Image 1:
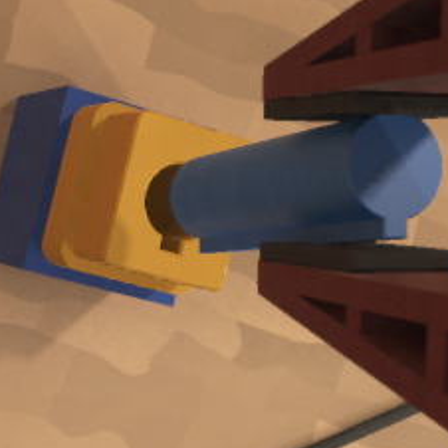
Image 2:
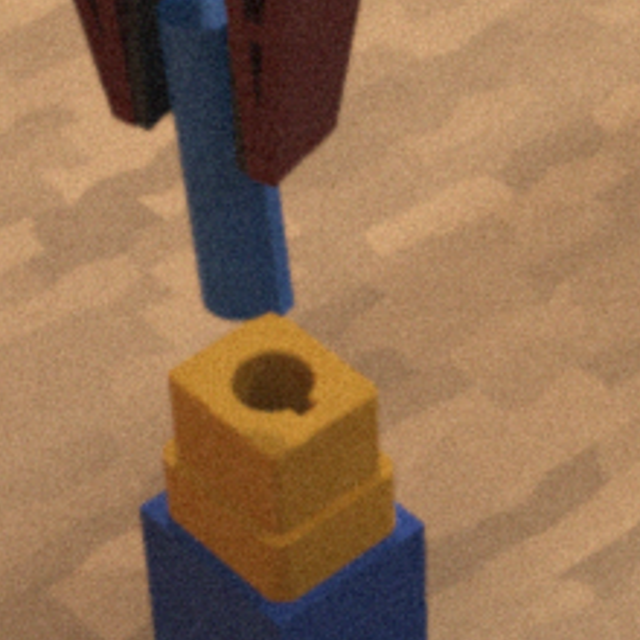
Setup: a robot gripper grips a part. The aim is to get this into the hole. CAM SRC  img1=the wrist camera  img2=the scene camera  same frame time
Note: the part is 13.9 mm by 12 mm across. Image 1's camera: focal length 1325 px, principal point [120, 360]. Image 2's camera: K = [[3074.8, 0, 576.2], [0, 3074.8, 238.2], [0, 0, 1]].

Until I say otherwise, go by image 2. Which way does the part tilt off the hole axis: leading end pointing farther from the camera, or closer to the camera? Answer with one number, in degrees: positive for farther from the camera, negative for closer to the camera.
-4

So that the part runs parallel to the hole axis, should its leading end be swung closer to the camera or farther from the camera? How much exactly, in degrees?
4° farther
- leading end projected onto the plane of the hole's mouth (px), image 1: [158, 195]
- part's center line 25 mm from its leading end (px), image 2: [223, 156]
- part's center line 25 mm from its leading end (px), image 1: [288, 184]

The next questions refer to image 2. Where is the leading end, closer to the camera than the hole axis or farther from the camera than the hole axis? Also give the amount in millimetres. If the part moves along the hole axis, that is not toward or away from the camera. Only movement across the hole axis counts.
2.5 mm closer

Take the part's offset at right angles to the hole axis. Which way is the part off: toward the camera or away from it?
Toward the camera, 2.5 mm.
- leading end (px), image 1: [207, 198]

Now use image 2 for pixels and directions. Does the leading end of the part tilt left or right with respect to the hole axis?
right
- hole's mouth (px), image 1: [182, 202]
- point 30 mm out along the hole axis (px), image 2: [261, 231]
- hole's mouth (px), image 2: [272, 380]
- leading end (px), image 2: [243, 295]

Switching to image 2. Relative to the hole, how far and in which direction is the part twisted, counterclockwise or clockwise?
It's twisted 14° counterclockwise.
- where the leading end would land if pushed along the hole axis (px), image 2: [251, 394]
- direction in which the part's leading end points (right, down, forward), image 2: [0.04, 0.78, 0.63]
